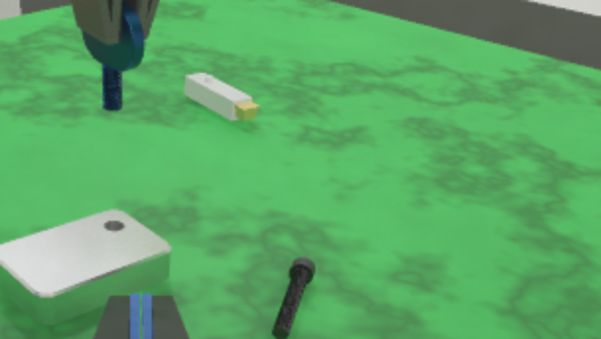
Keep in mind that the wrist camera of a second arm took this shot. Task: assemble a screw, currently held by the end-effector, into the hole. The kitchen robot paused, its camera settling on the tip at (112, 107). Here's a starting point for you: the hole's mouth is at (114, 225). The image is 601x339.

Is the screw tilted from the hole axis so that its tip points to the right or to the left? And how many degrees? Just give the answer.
right, 2 deg
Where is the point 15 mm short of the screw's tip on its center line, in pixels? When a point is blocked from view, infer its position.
(111, 56)
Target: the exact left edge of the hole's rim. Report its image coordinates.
(103, 225)
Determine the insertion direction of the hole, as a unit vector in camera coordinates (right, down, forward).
[-0.05, 0.81, 0.58]
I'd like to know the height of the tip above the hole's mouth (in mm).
39.3 mm
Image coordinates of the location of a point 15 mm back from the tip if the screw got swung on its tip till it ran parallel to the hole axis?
(113, 55)
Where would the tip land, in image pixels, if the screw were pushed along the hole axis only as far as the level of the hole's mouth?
(110, 226)
